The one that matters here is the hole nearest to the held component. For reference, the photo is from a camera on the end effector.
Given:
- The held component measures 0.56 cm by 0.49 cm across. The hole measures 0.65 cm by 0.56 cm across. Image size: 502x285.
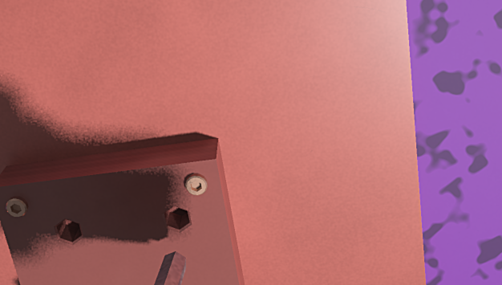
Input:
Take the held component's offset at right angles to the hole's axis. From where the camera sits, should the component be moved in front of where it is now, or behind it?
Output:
in front
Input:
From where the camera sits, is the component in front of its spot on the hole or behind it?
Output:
behind
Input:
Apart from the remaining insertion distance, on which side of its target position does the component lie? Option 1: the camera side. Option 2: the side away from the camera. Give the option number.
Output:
2
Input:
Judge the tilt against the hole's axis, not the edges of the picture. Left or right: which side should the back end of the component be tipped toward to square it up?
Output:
Right
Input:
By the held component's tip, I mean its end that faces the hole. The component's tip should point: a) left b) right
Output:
a
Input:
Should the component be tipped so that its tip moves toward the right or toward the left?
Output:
Its tip should move toward the left.
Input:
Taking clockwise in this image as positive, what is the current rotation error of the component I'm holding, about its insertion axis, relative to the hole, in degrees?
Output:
+12°
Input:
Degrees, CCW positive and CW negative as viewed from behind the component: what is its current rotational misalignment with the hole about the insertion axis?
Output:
-12°
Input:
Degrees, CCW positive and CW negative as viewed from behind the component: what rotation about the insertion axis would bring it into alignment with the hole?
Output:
12°
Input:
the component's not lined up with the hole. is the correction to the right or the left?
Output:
to the left
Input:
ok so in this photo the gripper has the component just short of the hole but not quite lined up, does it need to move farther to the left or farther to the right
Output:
farther to the left
